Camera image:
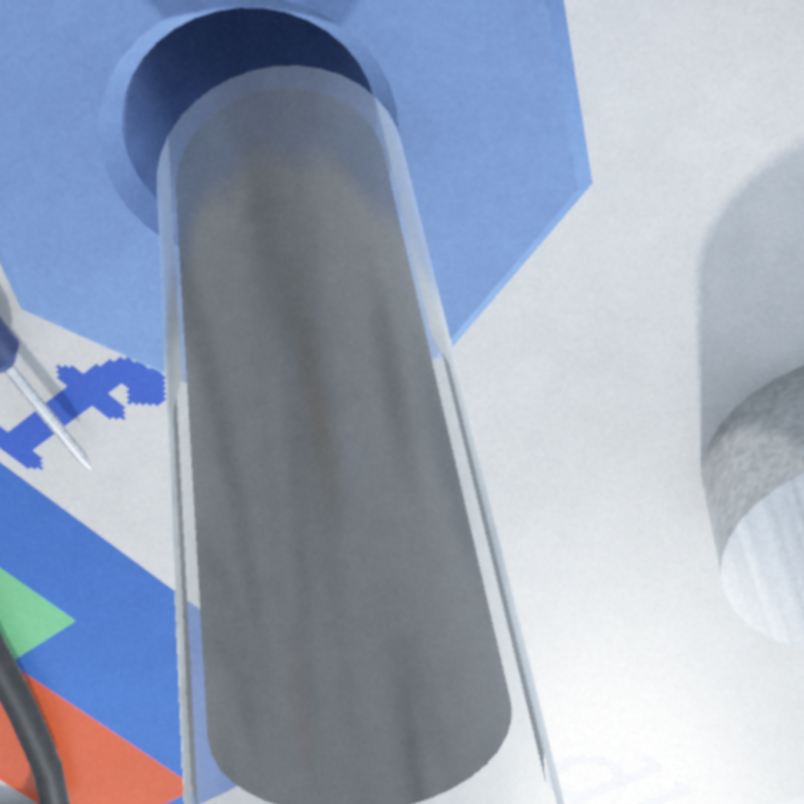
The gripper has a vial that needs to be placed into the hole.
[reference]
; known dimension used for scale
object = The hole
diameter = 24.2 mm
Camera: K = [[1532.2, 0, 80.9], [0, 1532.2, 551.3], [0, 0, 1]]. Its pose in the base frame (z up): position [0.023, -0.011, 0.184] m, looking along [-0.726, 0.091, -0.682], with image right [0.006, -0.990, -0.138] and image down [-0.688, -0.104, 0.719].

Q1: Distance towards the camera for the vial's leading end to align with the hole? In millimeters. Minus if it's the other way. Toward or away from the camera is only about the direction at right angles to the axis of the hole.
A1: -1.9
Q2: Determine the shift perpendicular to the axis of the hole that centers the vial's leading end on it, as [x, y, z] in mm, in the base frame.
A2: [-1.9, 3.3, 0.0]
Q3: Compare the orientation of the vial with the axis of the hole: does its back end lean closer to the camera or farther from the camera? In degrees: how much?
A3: 0°
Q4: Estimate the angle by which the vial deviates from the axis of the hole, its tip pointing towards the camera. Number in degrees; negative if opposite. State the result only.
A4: 0
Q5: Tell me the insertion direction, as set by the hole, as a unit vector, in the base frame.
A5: [0.00, 0.00, -1.00]
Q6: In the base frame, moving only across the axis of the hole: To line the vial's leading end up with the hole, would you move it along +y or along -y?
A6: +y
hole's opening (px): (246, 138)
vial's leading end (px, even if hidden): (278, 172)
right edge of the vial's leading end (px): (388, 173)
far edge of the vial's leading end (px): (268, 262)
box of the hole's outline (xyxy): [119, 18, 376, 245]
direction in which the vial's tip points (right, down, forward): [0.01, -0.72, 0.69]
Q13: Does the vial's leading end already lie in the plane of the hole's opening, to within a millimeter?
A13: no
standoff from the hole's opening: 8.3 mm
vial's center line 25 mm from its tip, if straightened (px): (262, 347)
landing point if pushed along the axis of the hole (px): (283, 123)
